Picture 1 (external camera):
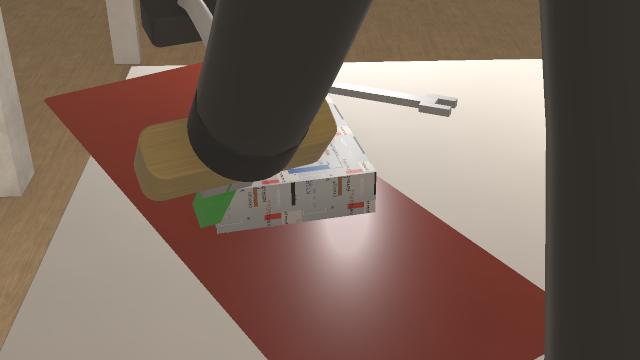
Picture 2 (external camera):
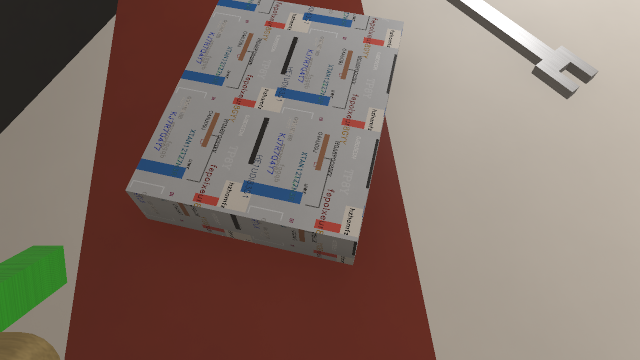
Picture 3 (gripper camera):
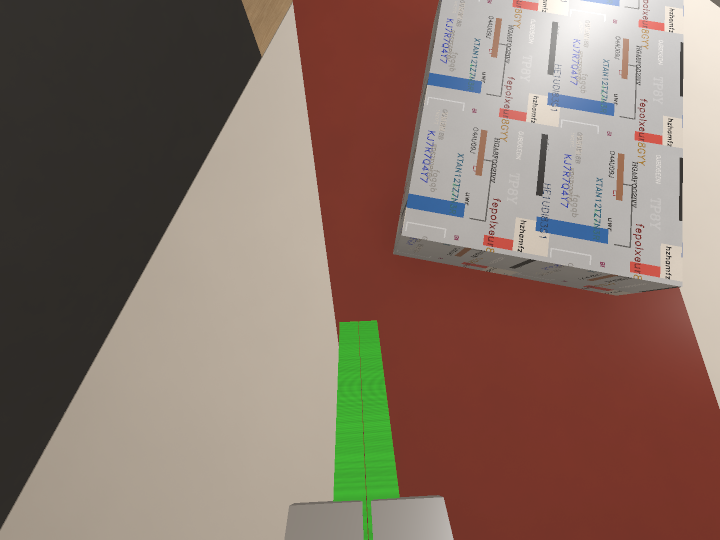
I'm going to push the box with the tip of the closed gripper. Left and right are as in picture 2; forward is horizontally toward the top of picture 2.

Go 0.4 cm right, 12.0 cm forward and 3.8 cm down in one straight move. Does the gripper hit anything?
No.
